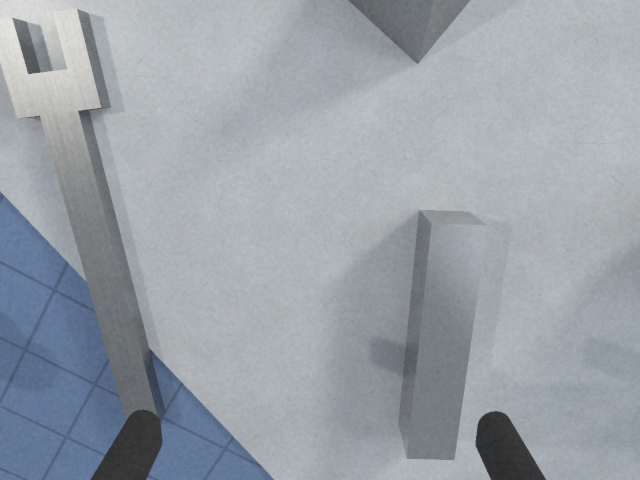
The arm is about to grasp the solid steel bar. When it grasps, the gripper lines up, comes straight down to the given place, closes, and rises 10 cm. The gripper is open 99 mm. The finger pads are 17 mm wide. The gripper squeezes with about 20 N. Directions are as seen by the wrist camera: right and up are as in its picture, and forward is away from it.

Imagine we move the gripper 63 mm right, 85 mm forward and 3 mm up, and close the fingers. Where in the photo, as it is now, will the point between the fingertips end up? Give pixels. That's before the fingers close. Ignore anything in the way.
(444, 353)

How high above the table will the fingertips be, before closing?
34 mm

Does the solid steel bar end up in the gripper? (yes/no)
no

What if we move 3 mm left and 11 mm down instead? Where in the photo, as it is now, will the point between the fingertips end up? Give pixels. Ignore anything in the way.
(308, 463)

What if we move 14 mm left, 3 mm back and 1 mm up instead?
(274, 428)
